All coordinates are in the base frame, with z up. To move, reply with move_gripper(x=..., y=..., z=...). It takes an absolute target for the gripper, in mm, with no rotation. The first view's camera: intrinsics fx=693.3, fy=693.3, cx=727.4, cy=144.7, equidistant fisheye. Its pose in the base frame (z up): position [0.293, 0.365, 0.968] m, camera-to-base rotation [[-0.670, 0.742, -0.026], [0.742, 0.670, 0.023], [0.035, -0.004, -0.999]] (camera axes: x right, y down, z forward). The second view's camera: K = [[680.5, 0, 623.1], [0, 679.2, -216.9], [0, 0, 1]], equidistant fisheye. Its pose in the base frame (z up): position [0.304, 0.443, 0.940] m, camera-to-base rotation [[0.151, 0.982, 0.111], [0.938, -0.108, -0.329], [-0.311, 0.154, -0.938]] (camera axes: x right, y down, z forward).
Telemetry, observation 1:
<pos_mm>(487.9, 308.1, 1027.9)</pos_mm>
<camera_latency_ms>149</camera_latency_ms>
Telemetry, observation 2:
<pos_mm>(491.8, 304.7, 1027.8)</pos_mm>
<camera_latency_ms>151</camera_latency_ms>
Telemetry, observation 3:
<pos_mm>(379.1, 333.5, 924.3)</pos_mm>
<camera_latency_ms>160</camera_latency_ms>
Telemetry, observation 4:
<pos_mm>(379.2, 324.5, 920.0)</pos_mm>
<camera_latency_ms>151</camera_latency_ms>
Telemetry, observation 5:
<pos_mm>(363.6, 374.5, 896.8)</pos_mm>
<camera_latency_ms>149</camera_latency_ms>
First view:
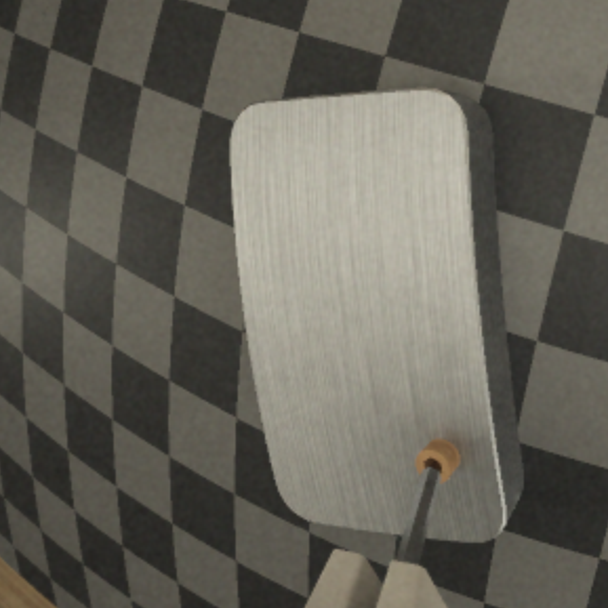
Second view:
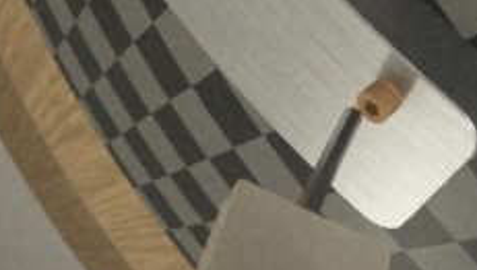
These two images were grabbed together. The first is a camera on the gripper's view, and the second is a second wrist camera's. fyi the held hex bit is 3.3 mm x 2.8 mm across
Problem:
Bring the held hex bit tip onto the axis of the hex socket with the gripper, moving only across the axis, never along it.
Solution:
move_gripper(x=365.5, y=374.0, z=896.8)
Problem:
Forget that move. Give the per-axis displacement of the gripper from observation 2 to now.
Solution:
(-128.2, 69.8, -131.0)
